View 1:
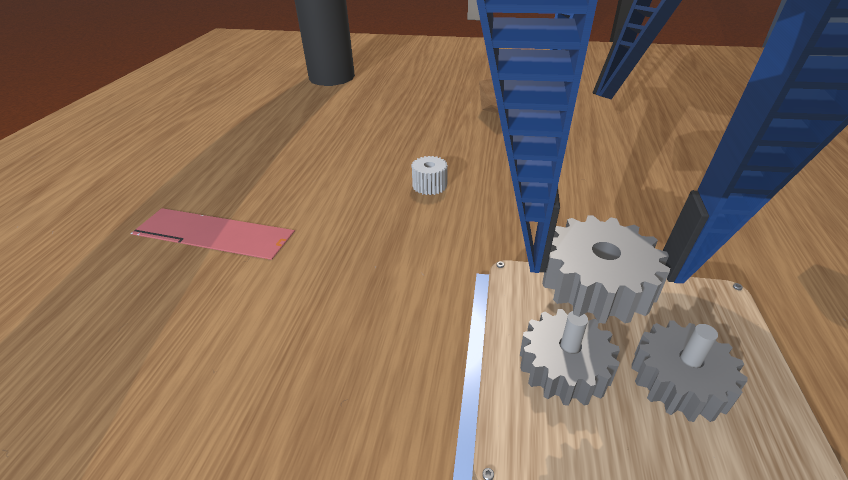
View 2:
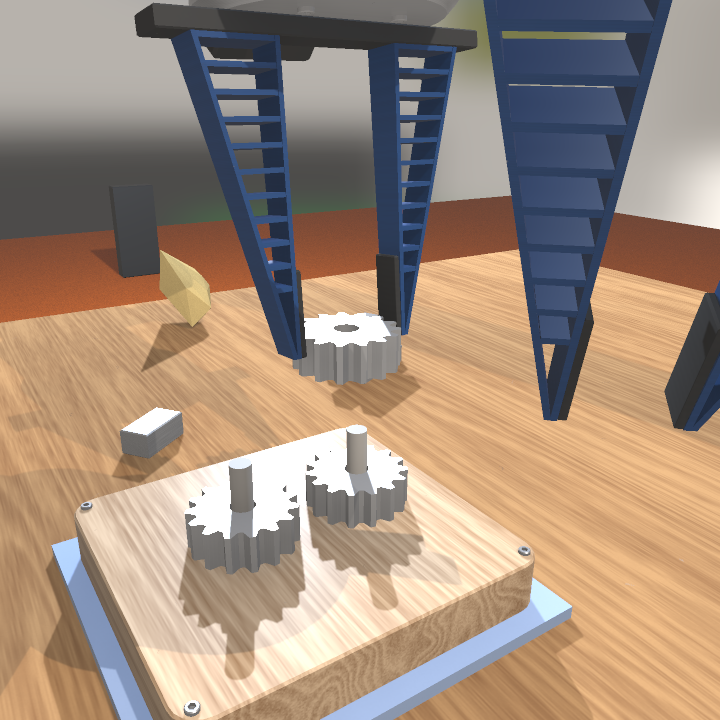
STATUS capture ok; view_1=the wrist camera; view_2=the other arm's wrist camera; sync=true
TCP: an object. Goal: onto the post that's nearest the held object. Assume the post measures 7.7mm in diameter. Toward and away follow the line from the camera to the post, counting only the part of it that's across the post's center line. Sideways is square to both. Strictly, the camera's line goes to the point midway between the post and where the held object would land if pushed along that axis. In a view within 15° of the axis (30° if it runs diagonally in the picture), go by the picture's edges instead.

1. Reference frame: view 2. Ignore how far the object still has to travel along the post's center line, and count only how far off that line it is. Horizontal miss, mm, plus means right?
-3.9 mm
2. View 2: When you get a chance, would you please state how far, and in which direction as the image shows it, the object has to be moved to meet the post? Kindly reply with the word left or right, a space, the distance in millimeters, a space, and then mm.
right 3.9 mm
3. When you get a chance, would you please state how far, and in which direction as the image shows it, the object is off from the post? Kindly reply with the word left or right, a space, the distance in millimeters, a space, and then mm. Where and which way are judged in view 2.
left 3.9 mm
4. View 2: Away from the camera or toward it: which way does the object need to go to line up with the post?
toward
